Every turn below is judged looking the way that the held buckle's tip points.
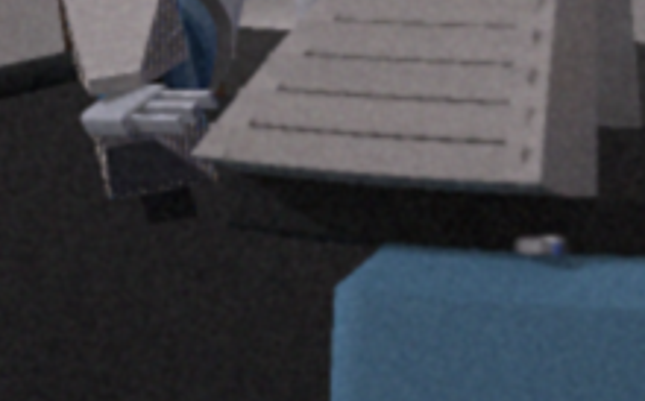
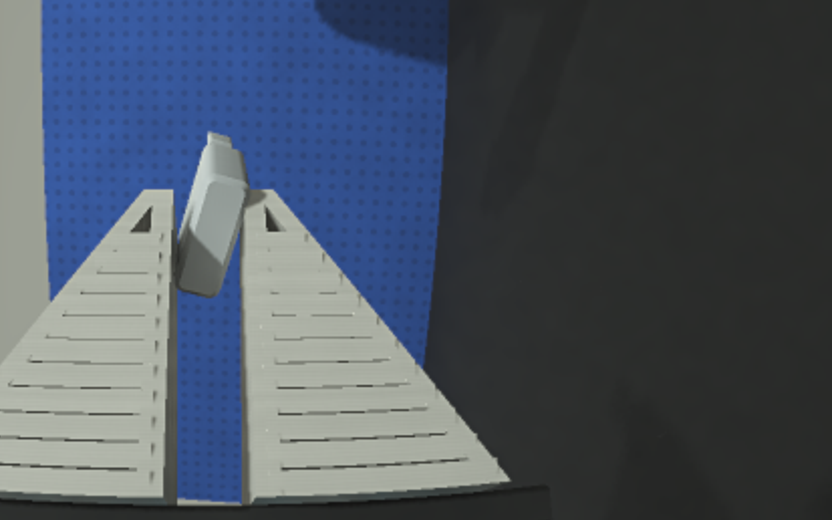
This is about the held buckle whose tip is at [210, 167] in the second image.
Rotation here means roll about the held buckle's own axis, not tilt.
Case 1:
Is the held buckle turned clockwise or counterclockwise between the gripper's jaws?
clockwise
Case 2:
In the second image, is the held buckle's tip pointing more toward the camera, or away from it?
away
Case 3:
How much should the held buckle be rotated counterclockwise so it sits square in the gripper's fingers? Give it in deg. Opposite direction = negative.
+16
